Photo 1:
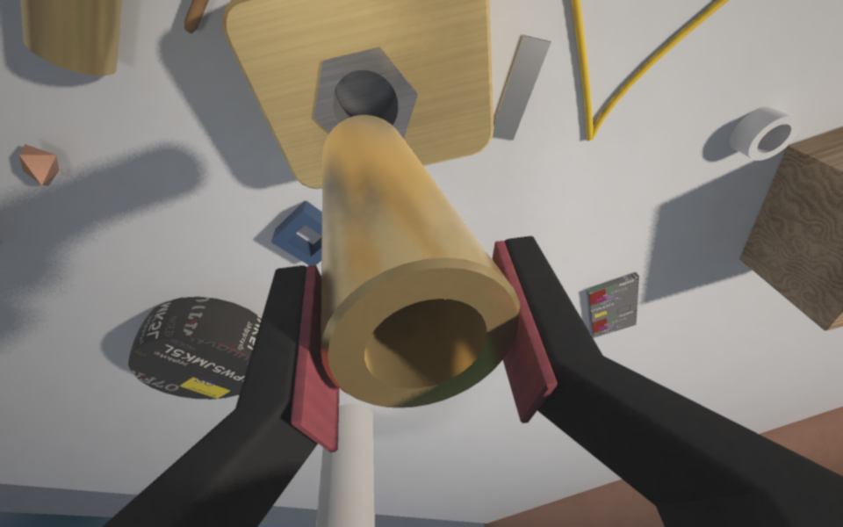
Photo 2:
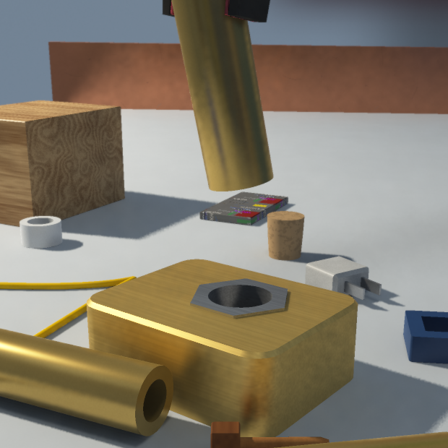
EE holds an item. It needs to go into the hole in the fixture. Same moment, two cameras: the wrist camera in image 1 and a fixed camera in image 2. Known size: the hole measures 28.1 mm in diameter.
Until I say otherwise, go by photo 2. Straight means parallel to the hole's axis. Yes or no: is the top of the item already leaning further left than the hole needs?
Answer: yes
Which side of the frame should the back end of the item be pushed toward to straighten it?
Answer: Right
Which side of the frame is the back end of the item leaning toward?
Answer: Left
